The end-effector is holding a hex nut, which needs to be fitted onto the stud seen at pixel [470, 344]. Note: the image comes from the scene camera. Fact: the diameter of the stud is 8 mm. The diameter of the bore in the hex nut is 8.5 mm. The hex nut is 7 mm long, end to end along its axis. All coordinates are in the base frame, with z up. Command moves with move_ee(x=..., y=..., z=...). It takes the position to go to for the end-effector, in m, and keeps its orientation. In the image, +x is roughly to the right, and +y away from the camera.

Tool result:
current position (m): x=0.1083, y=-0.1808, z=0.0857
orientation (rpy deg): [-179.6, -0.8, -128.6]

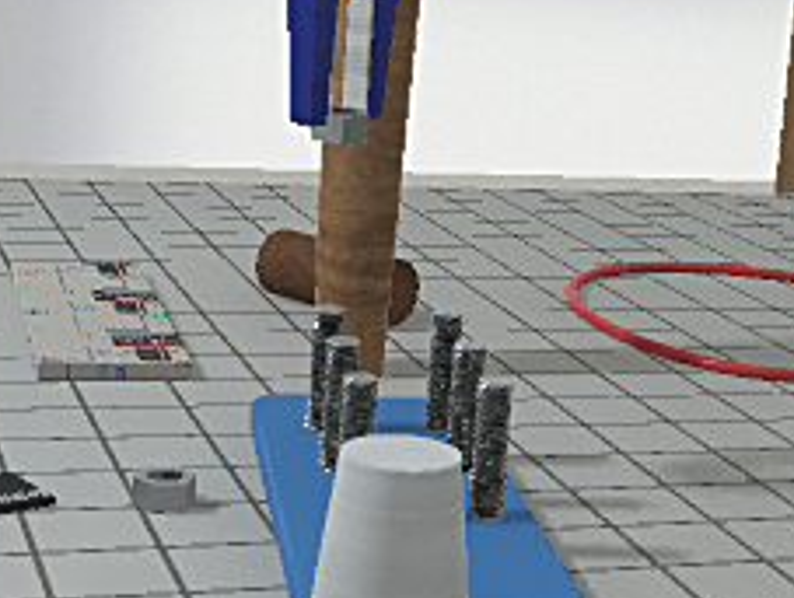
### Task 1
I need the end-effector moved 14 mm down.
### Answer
move_ee(x=0.1083, y=-0.1808, z=0.0717)
